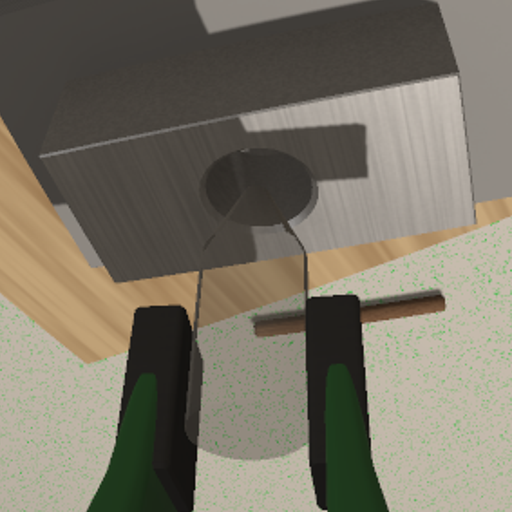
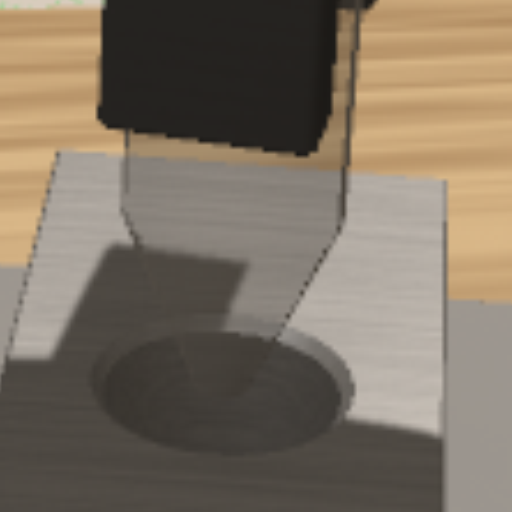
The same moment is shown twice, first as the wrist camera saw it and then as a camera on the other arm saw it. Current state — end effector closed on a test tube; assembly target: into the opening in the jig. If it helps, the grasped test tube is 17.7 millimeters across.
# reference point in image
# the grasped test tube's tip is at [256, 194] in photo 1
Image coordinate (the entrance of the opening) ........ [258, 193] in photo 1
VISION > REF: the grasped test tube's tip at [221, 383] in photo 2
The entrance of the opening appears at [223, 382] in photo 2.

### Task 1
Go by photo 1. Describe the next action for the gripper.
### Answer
It's lined up and straight, so push it straight in.
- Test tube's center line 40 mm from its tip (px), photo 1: [249, 385]
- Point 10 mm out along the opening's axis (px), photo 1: [257, 234]
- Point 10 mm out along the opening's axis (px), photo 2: [230, 274]
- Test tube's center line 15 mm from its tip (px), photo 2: [232, 220]
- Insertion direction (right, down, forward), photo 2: [-0.08, 0.92, 0.38]
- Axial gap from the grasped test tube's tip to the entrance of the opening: 0.2 mm
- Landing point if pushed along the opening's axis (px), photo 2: [221, 384]
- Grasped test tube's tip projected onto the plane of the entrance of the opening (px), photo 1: [256, 193]
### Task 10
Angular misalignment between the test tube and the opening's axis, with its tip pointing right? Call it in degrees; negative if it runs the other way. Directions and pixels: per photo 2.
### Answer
0
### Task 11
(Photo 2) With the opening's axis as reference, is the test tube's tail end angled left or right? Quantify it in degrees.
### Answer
0°
